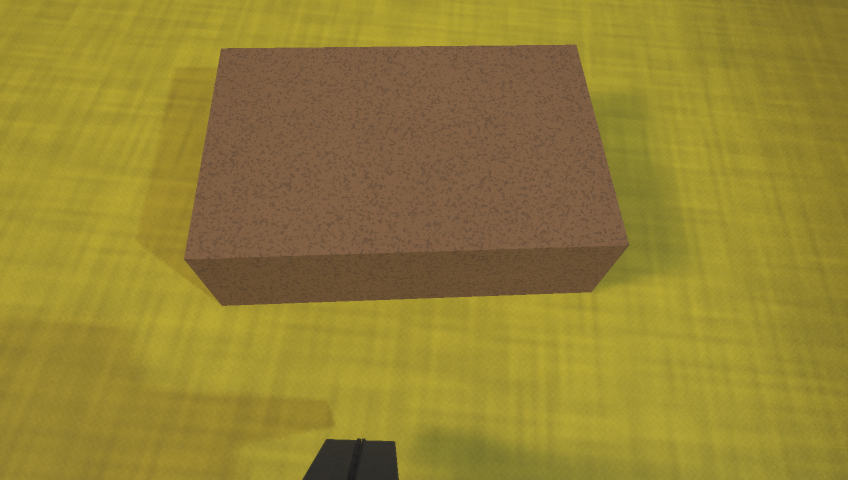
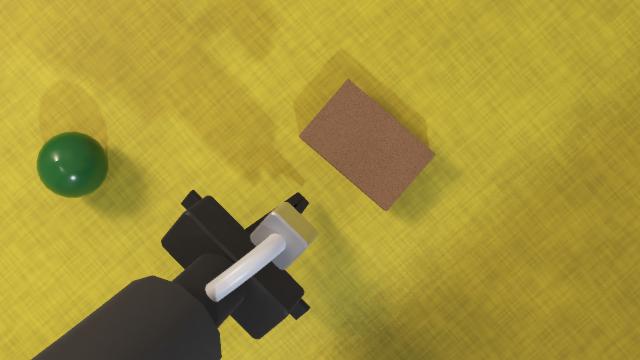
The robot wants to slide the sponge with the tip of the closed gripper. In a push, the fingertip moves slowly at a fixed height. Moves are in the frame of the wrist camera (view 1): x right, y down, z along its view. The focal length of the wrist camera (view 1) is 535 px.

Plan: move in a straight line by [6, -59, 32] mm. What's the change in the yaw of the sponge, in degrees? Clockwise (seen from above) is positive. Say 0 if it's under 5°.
0
